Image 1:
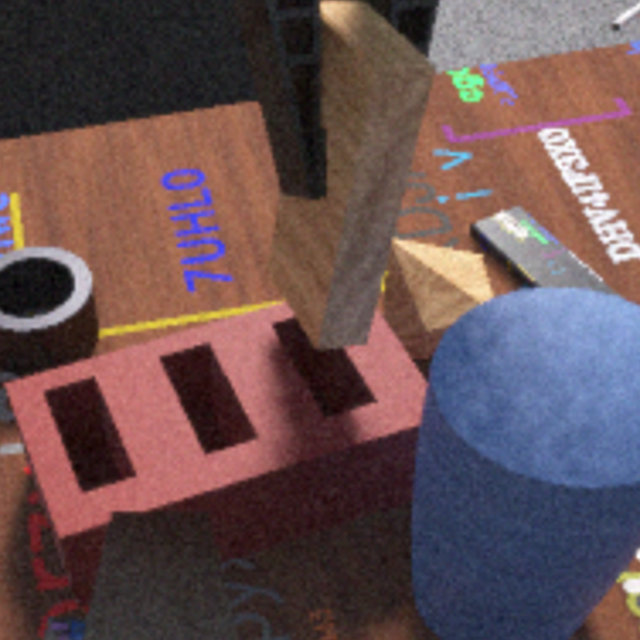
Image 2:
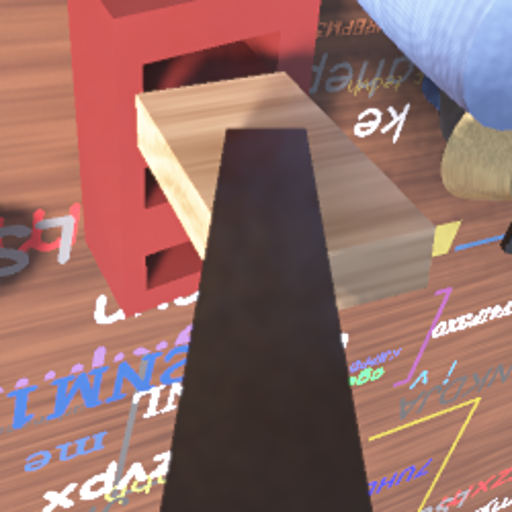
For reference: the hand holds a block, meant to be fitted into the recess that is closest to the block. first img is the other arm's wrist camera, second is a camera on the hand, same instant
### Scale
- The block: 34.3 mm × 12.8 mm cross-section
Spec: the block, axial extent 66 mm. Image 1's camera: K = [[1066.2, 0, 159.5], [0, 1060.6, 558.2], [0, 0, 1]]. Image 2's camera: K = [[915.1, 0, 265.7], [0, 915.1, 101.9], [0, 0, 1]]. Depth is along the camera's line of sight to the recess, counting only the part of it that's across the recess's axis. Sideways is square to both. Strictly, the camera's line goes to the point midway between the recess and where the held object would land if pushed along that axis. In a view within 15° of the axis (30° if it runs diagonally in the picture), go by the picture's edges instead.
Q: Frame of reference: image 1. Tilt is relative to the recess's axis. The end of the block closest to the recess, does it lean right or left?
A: It leans left.

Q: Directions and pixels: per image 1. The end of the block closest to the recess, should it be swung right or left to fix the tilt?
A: It should be swung right.

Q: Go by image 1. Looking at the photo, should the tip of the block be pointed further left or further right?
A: It should be pointed further right.

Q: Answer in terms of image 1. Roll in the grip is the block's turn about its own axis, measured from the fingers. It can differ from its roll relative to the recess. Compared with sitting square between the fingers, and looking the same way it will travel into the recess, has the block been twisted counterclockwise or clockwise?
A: clockwise

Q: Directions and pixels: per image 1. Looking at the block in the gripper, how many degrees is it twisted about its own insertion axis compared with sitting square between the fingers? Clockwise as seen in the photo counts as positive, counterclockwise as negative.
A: 2.5°

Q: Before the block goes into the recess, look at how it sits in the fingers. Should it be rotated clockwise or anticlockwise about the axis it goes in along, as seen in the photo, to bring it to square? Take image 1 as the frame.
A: It should be rotated anticlockwise.

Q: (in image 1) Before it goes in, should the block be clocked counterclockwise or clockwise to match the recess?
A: counterclockwise

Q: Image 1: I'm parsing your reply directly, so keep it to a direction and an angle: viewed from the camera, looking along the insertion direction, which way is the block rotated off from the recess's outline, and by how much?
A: clockwise 2.6°

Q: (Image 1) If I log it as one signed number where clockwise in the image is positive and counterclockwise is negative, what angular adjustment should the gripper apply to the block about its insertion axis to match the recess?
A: -2.6°

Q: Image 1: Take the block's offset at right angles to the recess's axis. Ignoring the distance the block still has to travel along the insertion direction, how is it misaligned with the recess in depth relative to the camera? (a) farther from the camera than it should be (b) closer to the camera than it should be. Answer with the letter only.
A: a

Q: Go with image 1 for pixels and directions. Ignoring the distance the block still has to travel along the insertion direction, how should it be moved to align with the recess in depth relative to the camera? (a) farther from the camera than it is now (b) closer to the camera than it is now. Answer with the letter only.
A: b

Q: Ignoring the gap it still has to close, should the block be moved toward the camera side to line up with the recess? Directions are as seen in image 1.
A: Yes

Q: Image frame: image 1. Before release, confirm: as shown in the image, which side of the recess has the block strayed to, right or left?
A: Left

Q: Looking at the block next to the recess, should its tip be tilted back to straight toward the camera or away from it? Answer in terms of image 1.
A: Its tip should be tilted back away from the camera.
